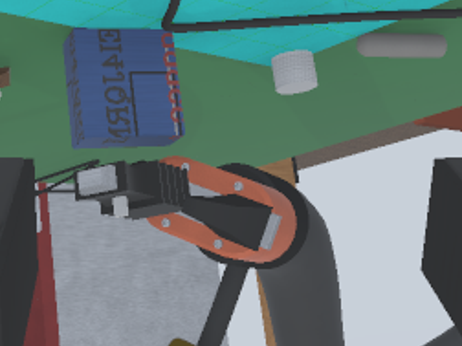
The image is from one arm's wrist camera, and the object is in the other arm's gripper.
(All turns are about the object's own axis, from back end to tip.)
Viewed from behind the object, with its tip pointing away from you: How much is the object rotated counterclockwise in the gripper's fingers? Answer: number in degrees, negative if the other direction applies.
-29
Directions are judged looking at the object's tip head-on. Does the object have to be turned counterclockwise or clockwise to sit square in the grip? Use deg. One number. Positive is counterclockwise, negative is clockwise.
-29
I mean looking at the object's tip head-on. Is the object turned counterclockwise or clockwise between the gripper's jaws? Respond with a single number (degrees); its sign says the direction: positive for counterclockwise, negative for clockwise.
29
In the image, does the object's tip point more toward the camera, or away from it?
Toward
